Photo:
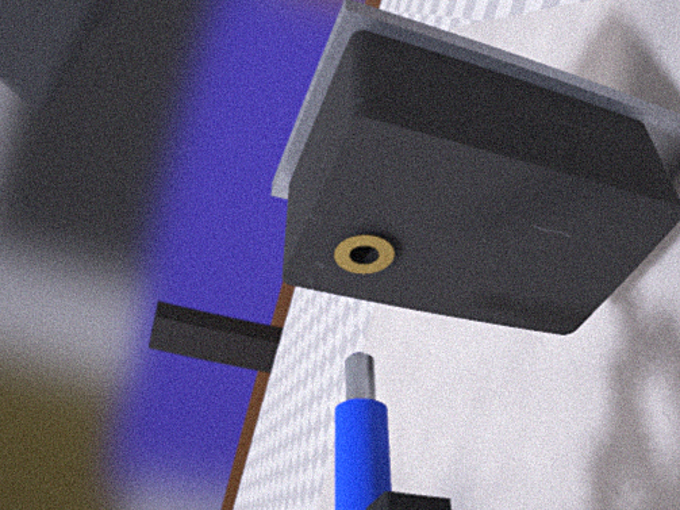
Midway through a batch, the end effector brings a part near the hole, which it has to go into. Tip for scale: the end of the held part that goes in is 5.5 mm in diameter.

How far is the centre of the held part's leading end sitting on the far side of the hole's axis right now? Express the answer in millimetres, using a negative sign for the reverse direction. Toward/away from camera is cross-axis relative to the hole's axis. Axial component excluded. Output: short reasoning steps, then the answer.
Tip at [359, 357], hole at [364, 255]
Gap along the axis ≈ 19.1 mm
Pushed straight in, it lands at [357, 275]
Its miss has a component of 20.8 px farther from the camera
Scale that way ≈ 3.18 px/mm
Offset = 20.8 / 3.18 = 6.5 mm
Final answer: 6.5
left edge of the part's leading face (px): [349, 357]
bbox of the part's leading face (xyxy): [349, 351, 370, 362]
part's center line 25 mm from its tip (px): [363, 484]
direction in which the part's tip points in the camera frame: [-0.04, -0.67, 0.74]
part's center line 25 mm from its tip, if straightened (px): [363, 484]
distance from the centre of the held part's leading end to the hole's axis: 6.7 mm
